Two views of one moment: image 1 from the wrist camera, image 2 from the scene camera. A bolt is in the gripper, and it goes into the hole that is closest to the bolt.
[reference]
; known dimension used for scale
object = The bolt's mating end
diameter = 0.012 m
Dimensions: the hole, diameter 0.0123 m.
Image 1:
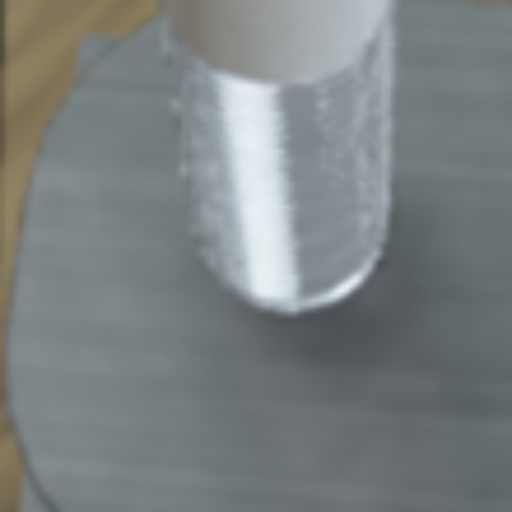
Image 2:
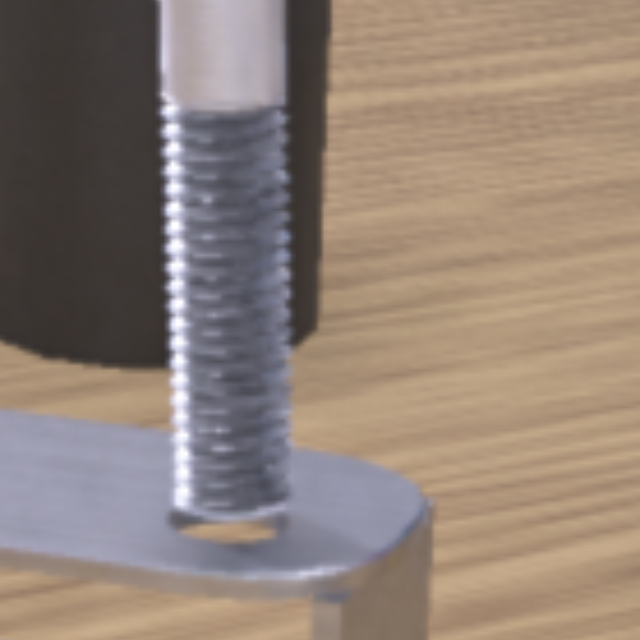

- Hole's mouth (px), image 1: [297, 213]
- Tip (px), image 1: [289, 218]
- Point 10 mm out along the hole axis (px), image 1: [285, 163]
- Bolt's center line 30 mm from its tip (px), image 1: [279, 49]
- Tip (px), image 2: [235, 503]
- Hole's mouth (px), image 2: [229, 520]
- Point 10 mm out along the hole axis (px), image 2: [232, 423]
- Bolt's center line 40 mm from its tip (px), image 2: [224, 105]
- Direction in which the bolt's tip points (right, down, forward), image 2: [0.02, 0.94, 0.34]
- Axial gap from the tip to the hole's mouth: 0.0015 m
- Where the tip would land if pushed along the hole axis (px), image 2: [234, 518]
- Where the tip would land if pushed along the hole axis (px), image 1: [291, 225]

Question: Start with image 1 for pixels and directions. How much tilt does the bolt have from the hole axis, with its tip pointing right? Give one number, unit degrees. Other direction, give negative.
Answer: -3

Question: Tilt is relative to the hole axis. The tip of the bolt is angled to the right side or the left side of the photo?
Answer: It is angled to the left side.

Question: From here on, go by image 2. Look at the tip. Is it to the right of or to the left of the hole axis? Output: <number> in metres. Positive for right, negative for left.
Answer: 0.0006
